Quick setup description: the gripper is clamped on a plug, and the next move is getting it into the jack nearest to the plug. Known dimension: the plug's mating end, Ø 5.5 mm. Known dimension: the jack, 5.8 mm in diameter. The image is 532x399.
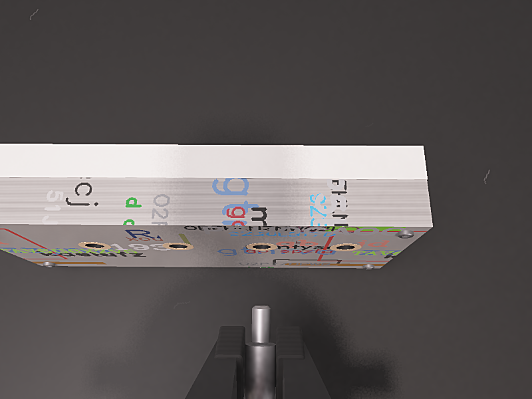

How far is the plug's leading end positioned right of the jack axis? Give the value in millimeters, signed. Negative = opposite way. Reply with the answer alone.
0.1
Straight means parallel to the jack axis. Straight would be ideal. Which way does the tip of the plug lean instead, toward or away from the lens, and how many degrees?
Toward the lens, 10°
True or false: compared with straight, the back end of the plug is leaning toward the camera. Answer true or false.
false
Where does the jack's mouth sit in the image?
(261, 246)
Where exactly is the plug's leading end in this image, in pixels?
(261, 305)
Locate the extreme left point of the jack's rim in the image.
(252, 246)
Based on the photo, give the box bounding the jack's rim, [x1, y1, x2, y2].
[252, 244, 271, 249]
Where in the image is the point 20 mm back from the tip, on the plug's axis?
(260, 376)
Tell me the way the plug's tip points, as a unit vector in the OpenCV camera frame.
[0.02, -0.98, 0.17]
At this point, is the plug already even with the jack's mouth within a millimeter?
No
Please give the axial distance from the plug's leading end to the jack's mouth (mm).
18.1 mm
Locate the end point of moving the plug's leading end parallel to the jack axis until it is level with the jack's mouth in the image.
(262, 246)
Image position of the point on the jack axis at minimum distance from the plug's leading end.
(261, 306)
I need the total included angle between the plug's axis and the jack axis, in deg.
10°
